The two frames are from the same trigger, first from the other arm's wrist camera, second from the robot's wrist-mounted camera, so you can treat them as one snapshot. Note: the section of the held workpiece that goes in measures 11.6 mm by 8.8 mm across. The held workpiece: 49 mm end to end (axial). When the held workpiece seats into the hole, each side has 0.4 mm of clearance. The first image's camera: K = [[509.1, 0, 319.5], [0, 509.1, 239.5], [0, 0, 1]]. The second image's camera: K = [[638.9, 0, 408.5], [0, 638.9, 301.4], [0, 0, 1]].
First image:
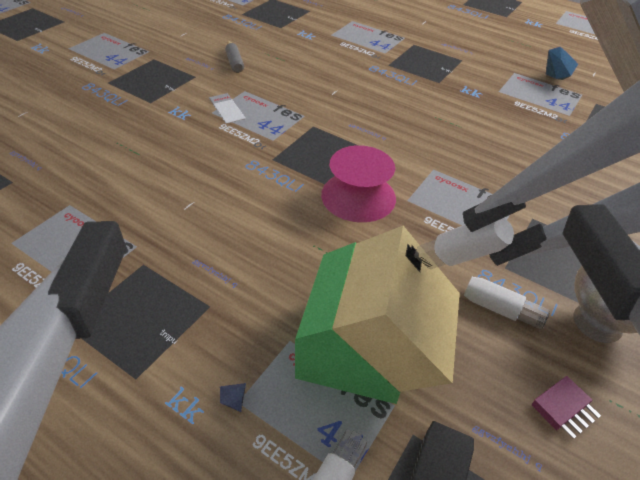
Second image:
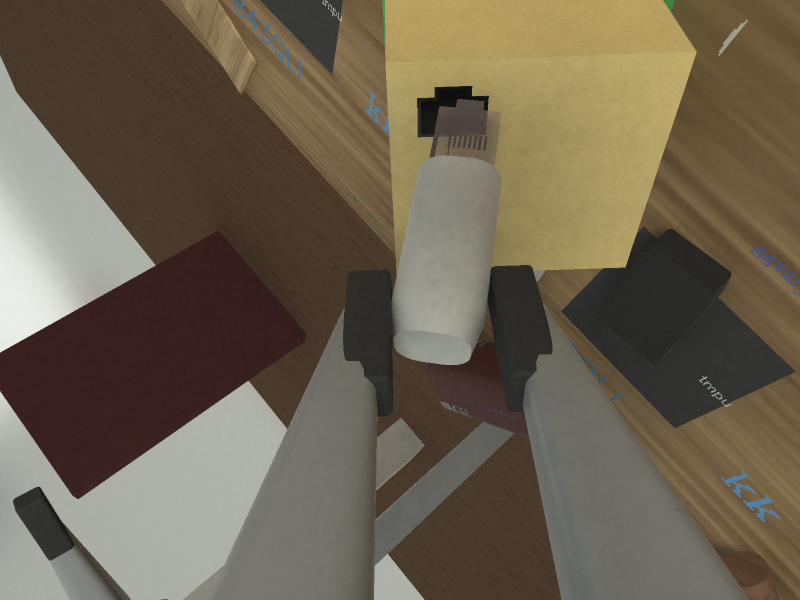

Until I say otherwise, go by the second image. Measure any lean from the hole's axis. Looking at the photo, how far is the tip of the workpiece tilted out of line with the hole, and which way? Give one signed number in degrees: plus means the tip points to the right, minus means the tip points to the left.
13°

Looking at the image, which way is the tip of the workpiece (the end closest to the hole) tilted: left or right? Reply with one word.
right

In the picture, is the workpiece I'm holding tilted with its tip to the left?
No

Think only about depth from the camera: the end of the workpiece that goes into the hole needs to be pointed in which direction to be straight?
Away from the camera

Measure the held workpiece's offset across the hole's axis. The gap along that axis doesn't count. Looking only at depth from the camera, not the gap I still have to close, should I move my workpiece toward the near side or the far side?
Toward the far side.

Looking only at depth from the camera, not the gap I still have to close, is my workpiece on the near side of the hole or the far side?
It's on the near side.

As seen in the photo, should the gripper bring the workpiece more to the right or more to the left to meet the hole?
It should bring it more to the left.
